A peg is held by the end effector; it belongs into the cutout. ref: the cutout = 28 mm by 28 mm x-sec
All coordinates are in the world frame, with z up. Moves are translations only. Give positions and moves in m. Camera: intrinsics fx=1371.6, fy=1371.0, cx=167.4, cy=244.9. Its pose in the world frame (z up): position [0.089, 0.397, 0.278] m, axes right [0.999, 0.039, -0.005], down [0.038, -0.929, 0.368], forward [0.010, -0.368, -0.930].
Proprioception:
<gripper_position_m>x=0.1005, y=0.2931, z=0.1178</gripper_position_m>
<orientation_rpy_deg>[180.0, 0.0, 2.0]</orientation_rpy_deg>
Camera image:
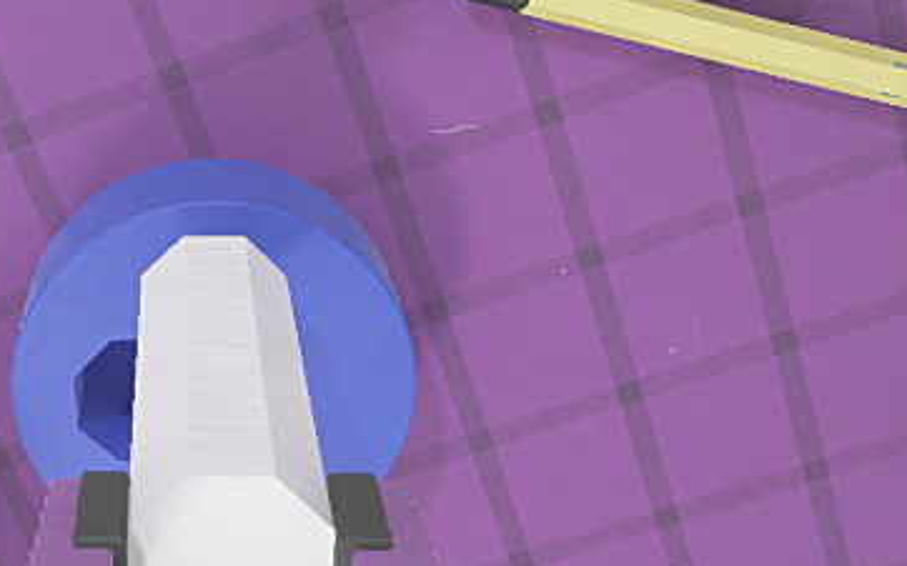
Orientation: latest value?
[180.0, 0.0, 2.0]

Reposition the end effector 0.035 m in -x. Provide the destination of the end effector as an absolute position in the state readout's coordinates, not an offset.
x=0.0655, y=0.2931, z=0.1178

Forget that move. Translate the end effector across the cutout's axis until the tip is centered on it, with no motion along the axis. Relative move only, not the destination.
x=-0.0124, y=-0.0305, z=0.0000
